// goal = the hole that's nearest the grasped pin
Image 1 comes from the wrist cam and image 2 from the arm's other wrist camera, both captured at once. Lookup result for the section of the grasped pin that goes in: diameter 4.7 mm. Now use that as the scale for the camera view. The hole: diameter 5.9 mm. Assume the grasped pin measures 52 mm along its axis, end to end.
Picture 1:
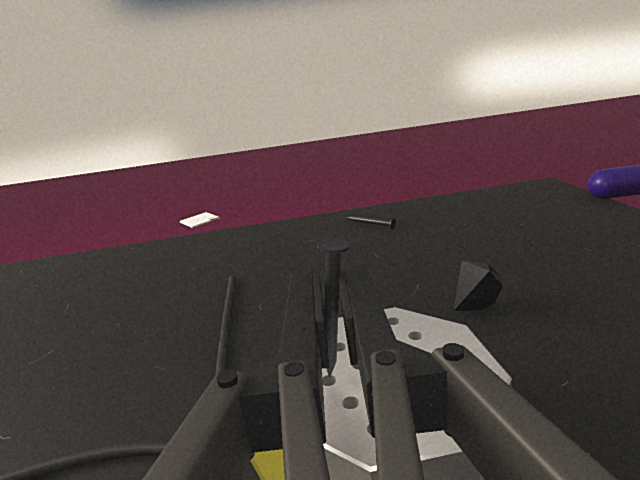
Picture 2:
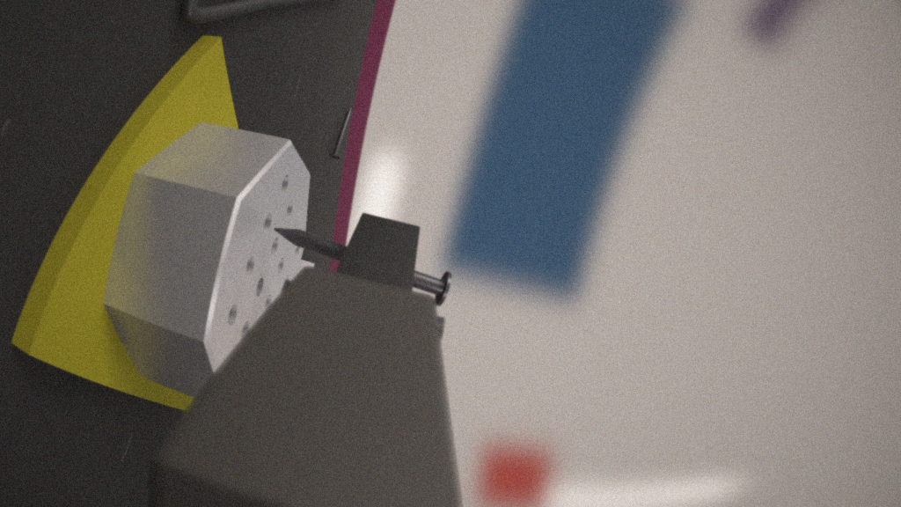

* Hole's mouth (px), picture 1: [328, 380]
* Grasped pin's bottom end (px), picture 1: [329, 376]
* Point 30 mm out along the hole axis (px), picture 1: [318, 310]
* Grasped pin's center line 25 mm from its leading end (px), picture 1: [331, 316]
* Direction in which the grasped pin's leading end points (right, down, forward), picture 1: [-0.01, 0.93, 0.36]
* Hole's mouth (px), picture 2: [267, 223]
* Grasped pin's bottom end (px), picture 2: [274, 228]
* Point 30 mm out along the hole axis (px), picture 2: [368, 247]
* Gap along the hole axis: 2.6 mm
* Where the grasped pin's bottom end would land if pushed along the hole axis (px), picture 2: [266, 226]
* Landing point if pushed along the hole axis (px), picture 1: [330, 382]

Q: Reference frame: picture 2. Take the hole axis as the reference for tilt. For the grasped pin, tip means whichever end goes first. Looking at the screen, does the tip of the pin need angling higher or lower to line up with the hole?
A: Lower

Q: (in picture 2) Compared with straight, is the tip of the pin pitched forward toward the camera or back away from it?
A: The tip is pitched forward toward the camera.

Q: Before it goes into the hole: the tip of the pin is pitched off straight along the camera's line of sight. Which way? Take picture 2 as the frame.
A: Toward the lens

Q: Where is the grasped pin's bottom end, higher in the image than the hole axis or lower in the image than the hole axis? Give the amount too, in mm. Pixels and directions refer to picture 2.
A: 1.1 mm lower

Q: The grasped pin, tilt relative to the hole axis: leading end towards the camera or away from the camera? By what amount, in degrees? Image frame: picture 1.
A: 0°

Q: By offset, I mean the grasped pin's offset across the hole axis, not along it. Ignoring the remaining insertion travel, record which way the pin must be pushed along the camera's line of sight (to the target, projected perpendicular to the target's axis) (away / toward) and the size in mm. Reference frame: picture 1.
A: Away, 1.1 mm

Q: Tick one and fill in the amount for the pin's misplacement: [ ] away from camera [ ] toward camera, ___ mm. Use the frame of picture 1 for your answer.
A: Toward camera, 1.1 mm
